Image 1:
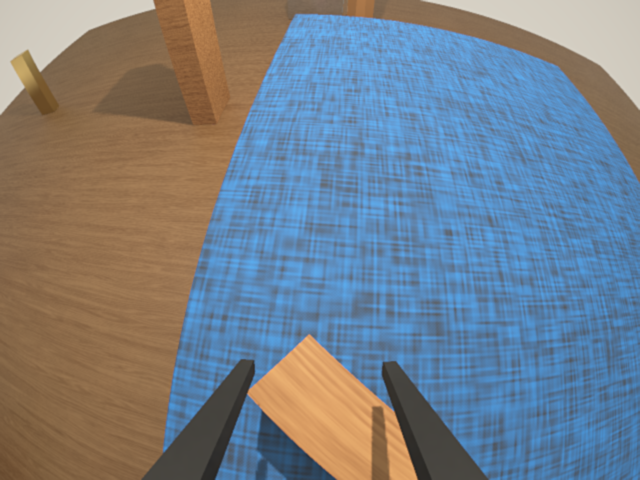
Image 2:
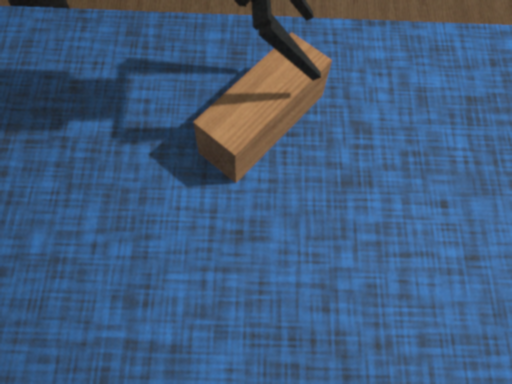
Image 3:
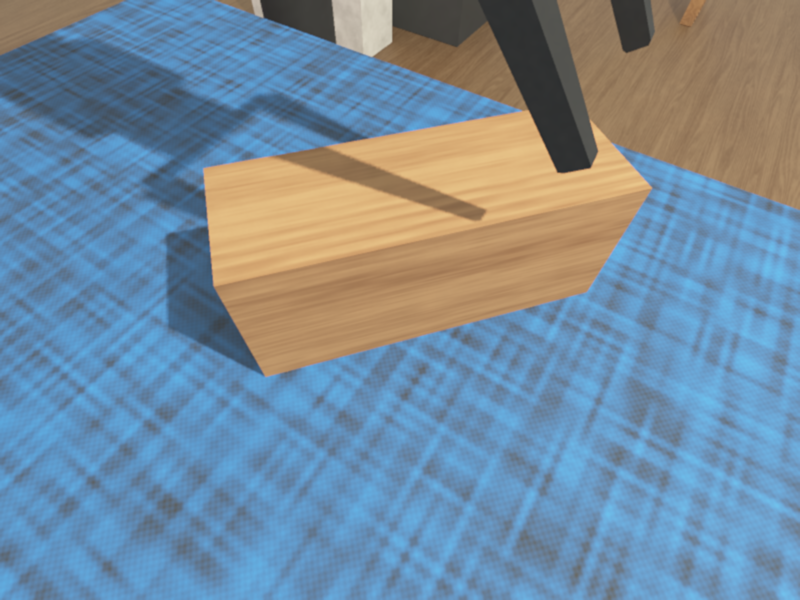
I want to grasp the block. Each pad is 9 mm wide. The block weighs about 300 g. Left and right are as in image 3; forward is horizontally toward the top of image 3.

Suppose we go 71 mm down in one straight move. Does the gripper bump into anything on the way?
Yes.
